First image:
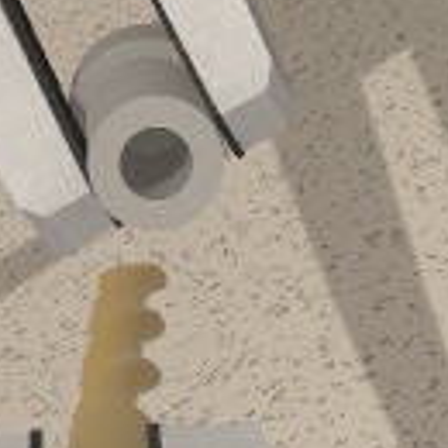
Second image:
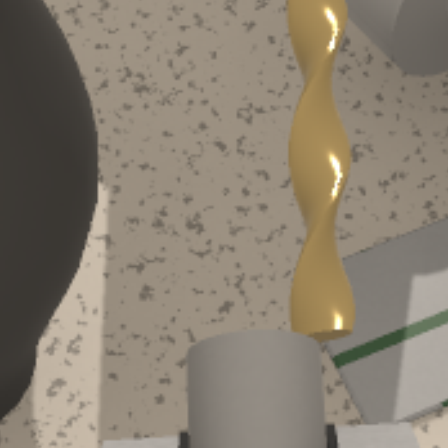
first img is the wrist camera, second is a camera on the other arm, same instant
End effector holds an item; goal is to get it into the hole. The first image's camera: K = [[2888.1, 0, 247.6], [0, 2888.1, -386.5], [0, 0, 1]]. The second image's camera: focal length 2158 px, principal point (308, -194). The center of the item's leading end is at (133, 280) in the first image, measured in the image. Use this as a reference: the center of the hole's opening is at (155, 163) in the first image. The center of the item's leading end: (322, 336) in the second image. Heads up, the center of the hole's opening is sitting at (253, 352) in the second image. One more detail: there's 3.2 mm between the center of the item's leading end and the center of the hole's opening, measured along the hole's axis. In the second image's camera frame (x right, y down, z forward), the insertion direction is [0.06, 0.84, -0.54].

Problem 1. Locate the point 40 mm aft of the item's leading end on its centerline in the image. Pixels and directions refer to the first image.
(115, 425)
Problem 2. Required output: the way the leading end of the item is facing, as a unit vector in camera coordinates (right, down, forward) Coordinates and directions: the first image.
[-0.01, 0.00, 1.00]
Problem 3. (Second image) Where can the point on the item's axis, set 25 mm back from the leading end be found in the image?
(318, 64)
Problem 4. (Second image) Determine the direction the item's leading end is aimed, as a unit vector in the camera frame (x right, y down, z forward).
[0.01, 0.85, -0.52]
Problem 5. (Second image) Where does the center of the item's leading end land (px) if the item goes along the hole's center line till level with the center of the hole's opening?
(325, 374)
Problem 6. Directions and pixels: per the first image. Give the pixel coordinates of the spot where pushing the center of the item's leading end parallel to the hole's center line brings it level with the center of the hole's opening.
(132, 271)
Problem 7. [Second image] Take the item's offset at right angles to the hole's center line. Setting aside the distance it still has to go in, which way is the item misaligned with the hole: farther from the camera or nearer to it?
Farther
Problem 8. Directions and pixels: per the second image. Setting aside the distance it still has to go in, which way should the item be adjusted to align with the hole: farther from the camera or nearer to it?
Nearer
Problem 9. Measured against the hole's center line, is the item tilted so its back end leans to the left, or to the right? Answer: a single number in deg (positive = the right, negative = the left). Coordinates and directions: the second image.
3
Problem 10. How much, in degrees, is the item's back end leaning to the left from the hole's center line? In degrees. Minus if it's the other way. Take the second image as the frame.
-3
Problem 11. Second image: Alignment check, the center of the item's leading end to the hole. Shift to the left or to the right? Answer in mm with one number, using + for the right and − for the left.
-6
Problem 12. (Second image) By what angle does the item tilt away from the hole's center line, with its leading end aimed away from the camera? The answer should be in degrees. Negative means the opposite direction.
1
